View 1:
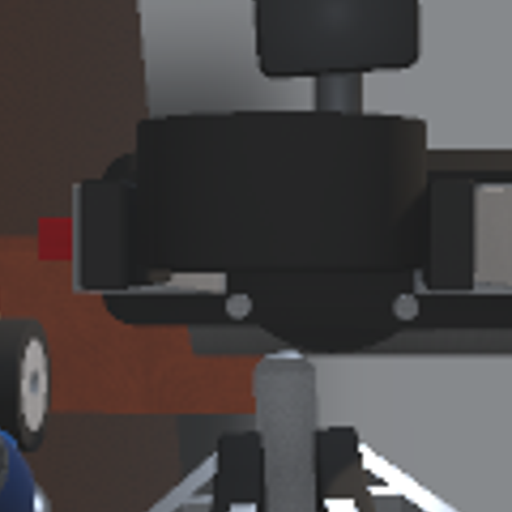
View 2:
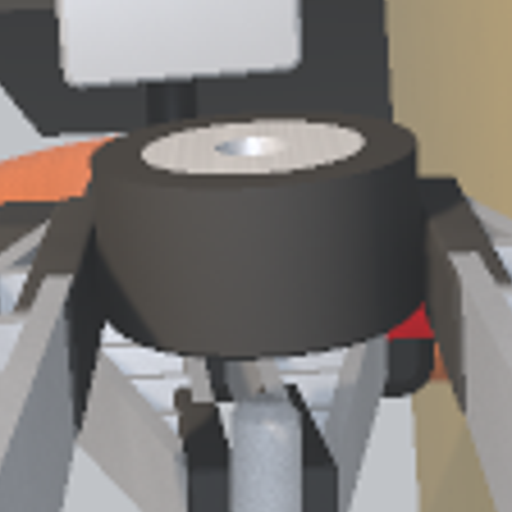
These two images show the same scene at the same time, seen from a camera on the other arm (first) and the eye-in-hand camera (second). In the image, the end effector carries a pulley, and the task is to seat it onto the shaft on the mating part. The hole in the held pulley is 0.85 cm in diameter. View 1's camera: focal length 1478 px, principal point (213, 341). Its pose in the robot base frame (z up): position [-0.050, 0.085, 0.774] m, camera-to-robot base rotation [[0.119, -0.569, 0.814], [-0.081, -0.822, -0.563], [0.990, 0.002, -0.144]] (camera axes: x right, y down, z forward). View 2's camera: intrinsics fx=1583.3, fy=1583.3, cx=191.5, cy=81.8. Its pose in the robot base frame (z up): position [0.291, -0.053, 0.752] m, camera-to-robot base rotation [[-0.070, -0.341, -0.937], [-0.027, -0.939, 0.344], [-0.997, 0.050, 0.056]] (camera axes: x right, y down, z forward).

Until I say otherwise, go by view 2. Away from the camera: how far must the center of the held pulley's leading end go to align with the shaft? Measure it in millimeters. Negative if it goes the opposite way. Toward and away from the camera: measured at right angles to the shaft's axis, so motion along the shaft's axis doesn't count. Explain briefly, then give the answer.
View 2: leading end at (262, 304), shaft at (265, 399)
View 1: leading end at (280, 270), shaft at (283, 355)
Let g be the gap along the axis, d the offset away from view 2's camera, and s the offset to the right in view 2
s ≈ -0.2 mm
In view 2 it looks 10.7 mm out along the axis: 0.96 g + 0.28 d = 10.7
In view 1 it looks 11.0 mm out along the axis: 0.99 g - 0.17 d + 0.02 s = 11.0
Solving: g = 11.1 mm, d = 0.1 mm
=> -0.1

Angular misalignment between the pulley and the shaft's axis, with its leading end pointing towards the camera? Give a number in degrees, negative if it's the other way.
-6

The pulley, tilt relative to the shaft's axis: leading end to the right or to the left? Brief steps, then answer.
Leading end at (262, 304)
10 mm back along its center line: (257, 220)
If it were straight, that would be at (261, 218)
The difference has a component of 4.0 px to the left
At about 8.77 px/mm, that's 4.0 / 8.77 = 0.5 mm
Its rear end leans asin(0.5 / 10) = 3° that way, so its leading end points to the right
=> right
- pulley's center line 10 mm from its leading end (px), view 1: (280, 192)
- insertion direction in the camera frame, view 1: [0.06, 0.99, 0.16]
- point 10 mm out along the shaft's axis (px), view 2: (264, 314)
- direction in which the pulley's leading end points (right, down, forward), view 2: [0.07, 0.98, 0.19]
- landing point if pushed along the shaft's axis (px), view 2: (263, 399)
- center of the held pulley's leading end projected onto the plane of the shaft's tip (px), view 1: (284, 355)

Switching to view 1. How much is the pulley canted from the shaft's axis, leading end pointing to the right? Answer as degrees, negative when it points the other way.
-3
